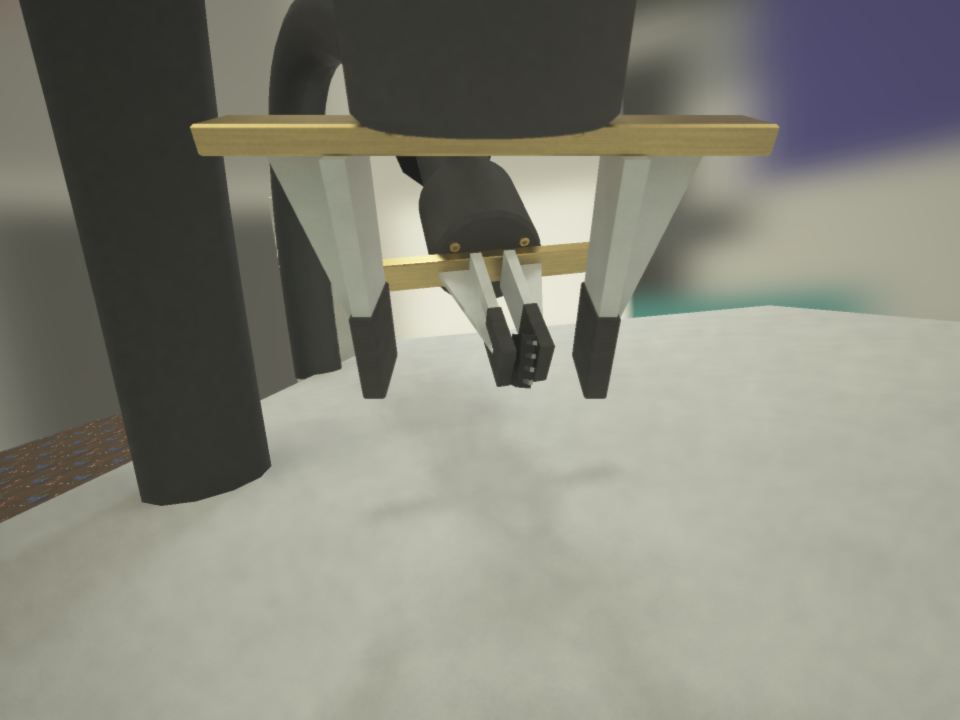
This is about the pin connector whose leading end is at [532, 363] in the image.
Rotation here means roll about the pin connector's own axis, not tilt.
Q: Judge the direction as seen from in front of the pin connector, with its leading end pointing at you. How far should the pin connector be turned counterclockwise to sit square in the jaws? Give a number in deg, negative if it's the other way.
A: 13

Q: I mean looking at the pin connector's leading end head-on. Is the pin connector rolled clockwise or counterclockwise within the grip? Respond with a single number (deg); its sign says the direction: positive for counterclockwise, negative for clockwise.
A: -13

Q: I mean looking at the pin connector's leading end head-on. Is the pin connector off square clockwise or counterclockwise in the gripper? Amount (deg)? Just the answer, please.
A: 13° clockwise

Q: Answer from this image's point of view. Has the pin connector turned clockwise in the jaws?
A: Yes
